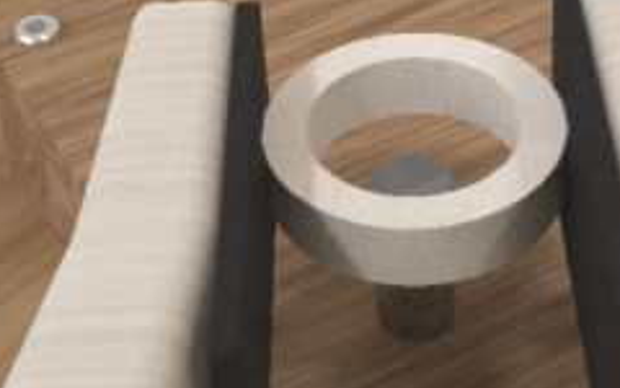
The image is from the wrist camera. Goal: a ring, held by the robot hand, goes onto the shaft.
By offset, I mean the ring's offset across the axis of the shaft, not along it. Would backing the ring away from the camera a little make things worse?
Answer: No
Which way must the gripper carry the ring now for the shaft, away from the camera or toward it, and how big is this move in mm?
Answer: Away from the camera, 1.7 mm.
